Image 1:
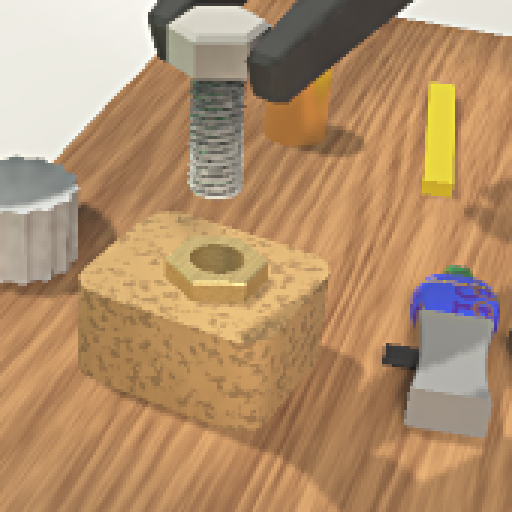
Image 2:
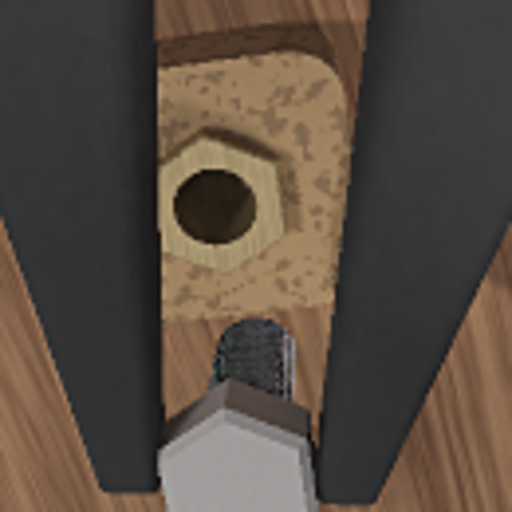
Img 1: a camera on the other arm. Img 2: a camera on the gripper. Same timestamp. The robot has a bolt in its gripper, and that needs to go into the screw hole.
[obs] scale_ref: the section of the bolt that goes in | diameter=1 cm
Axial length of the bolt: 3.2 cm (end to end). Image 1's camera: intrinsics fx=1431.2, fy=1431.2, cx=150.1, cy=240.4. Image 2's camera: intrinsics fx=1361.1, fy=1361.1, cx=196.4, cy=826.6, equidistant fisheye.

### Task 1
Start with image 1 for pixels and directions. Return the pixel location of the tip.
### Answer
(215, 188)
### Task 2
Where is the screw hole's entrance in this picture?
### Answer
(217, 258)
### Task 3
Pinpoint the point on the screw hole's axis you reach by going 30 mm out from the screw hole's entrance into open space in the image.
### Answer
(227, 122)
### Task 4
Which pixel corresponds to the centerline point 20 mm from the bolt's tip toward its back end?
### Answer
(217, 87)
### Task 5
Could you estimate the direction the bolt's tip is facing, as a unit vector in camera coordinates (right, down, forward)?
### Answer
[0.00, 0.87, 0.49]
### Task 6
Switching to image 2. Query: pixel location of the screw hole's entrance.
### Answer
(215, 207)
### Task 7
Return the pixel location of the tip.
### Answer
(256, 351)
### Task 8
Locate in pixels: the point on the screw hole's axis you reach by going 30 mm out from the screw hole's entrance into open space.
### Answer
(204, 293)
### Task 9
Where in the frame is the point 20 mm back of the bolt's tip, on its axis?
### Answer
(245, 430)
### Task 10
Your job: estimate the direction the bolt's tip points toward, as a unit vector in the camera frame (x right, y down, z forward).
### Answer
[0.10, -0.72, 0.69]
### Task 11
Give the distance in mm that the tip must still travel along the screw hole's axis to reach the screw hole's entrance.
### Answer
23 mm
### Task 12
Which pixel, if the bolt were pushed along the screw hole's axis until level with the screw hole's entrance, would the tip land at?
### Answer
(259, 281)
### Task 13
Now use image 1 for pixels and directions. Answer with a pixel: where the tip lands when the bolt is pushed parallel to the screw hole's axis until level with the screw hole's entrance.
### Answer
(208, 291)
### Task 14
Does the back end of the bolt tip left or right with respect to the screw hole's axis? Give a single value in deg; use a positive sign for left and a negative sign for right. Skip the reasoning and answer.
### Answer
3
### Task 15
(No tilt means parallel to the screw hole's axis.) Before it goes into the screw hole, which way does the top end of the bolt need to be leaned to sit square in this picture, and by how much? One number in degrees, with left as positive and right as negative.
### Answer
-3°
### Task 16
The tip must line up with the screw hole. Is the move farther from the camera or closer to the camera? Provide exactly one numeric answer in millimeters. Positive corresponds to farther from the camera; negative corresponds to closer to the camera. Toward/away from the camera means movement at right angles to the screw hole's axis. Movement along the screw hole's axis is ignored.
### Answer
12
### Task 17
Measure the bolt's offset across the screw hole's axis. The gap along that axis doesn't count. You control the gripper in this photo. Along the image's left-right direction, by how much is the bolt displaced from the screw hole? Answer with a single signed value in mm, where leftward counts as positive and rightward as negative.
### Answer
+1 mm
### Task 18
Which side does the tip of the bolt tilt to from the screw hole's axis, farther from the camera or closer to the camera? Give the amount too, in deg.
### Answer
1° closer
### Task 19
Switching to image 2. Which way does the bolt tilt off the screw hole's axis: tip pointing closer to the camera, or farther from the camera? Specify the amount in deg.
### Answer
1° closer
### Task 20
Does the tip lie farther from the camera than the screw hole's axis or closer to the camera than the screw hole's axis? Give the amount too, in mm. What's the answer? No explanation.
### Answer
10 mm farther
